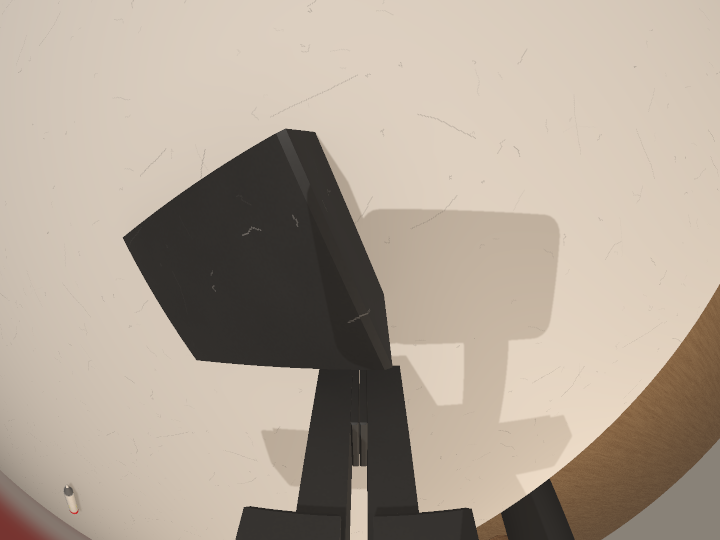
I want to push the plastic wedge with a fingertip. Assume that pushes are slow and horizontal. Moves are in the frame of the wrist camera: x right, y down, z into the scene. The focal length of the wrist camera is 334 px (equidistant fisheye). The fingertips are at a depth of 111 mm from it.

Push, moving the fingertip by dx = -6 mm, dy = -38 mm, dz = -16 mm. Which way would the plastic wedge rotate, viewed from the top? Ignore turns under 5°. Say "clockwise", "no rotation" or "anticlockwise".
anticlockwise

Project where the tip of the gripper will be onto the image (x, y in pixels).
(340, 279)

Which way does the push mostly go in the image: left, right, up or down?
up

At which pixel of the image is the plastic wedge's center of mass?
(259, 265)

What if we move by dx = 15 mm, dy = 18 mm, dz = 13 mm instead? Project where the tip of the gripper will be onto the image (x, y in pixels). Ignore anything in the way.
(397, 415)
